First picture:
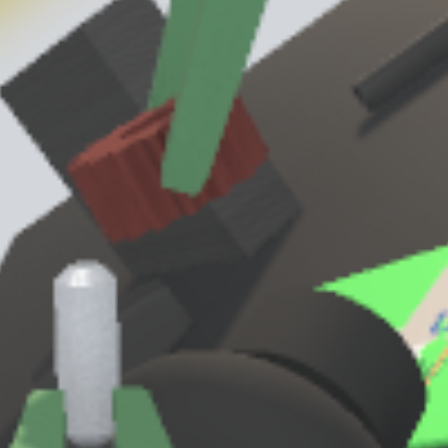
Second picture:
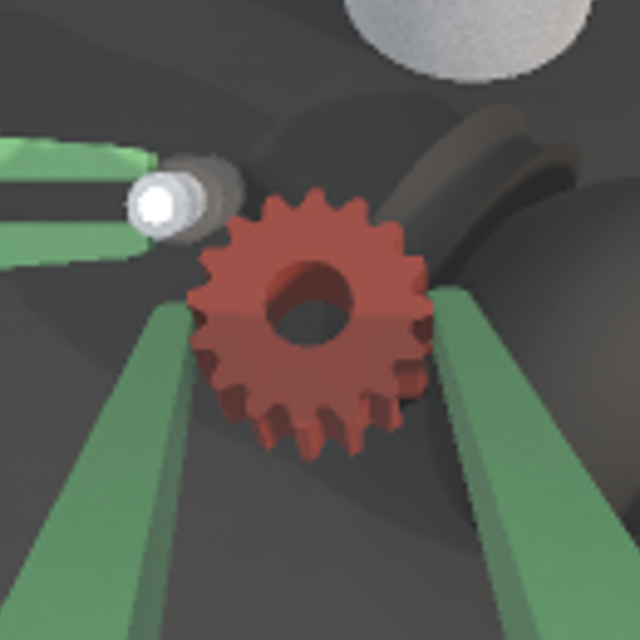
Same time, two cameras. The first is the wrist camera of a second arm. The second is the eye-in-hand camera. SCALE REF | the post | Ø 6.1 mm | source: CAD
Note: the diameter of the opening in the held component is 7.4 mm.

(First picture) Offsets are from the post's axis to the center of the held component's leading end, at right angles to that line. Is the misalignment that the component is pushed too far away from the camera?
Yes

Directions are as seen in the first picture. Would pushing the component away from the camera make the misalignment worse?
Yes

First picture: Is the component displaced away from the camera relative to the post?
Yes

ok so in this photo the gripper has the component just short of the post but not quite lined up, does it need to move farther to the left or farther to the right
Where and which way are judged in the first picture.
farther to the left

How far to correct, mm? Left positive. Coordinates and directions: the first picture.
10.8 mm

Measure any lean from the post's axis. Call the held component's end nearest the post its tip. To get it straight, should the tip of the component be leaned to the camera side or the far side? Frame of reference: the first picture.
Lean it 5° to the camera side.

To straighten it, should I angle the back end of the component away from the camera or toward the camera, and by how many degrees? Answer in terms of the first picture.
Away from the camera, 5 degrees

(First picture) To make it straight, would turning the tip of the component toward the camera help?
Yes

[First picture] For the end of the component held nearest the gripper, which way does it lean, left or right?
left
